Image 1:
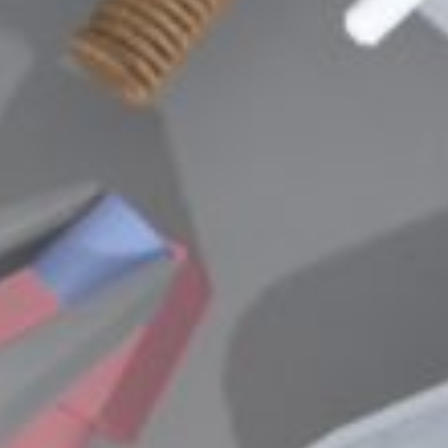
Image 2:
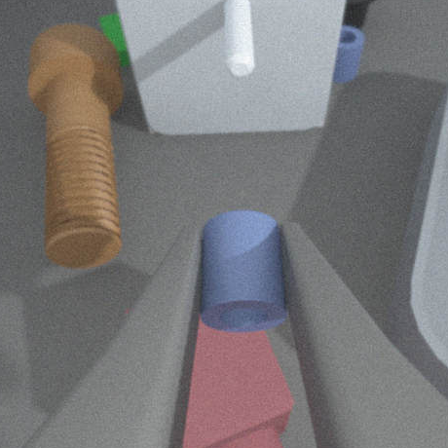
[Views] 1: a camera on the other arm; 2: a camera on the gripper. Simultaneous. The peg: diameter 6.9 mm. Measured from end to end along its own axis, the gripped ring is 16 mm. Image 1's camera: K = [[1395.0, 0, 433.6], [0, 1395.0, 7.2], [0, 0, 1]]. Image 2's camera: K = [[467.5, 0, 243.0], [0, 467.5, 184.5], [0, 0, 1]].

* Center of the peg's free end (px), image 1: (354, 33)
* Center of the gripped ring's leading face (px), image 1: (143, 223)
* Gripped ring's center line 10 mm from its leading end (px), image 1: (93, 270)
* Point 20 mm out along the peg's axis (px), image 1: (265, 117)
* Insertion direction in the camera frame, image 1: [0.69, -0.65, 0.32]
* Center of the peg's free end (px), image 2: (240, 69)
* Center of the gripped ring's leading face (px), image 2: (241, 230)
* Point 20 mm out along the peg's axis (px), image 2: (243, 129)
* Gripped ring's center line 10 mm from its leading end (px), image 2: (242, 280)
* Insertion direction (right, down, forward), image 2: [-0.04, -0.80, 0.60]
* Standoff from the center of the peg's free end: 44.5 mm
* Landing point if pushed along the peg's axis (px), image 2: (235, 72)
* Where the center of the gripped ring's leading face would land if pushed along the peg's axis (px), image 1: (349, 31)
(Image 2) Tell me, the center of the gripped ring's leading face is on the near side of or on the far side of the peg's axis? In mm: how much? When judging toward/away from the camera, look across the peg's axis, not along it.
1.0 mm to the far side
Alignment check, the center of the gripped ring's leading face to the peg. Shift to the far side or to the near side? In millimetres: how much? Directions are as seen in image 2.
1.0 mm to the near side
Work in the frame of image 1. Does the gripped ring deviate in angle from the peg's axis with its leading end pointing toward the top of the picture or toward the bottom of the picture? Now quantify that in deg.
0°
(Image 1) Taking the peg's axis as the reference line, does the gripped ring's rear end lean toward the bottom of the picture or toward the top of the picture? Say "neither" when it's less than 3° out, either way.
neither
